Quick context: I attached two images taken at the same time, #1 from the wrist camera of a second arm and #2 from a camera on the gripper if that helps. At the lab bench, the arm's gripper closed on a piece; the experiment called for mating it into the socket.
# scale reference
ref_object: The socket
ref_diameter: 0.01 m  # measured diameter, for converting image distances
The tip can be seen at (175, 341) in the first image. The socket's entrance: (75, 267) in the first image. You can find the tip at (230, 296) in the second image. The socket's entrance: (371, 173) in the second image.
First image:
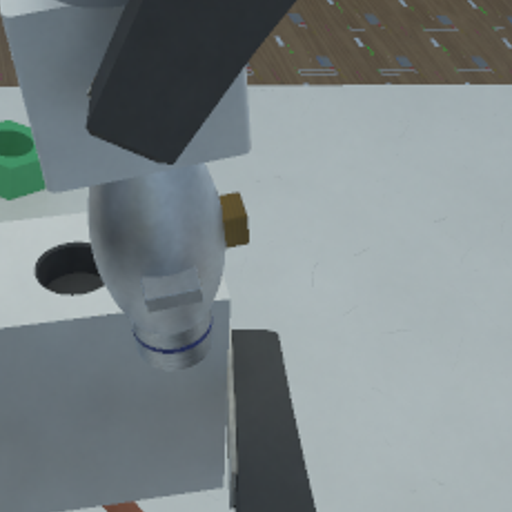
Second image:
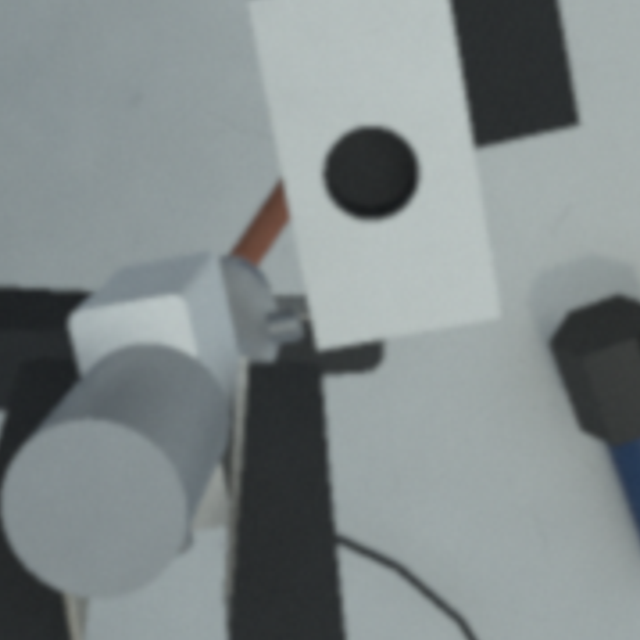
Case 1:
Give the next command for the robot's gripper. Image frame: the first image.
Swing the piece's rear end 6° to the right and 3° away from the viewer, pivoting on its tip. Move the piece 12.0 mm to the left and 16.8 mm away from the viewer. Then slide it straight in.
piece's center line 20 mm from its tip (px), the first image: (155, 218)
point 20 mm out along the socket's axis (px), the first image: (61, 140)
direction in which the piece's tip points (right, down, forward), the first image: [0.10, 0.64, 0.76]
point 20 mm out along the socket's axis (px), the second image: (374, 221)
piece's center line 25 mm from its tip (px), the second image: (195, 350)
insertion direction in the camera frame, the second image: [0.00, -0.34, 0.94]
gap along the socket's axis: 1.9 mm
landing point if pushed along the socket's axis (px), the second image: (231, 291)
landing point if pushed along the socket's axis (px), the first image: (175, 352)

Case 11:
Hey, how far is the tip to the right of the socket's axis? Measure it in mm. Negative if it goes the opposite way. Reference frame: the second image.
-14.2

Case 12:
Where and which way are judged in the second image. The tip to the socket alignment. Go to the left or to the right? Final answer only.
right
